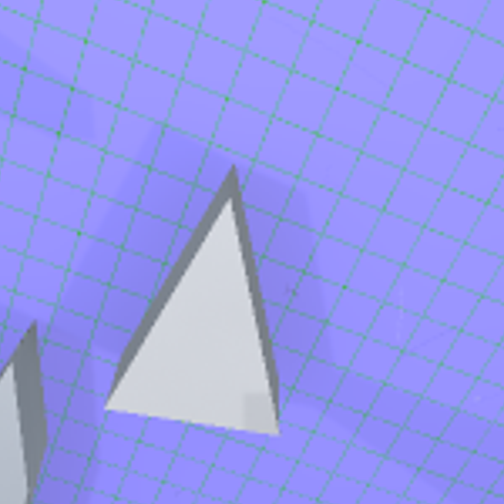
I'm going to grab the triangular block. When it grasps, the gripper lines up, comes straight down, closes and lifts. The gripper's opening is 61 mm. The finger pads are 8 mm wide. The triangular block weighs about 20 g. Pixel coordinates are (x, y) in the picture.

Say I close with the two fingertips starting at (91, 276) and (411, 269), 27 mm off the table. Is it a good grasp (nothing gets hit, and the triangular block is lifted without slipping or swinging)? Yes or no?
No
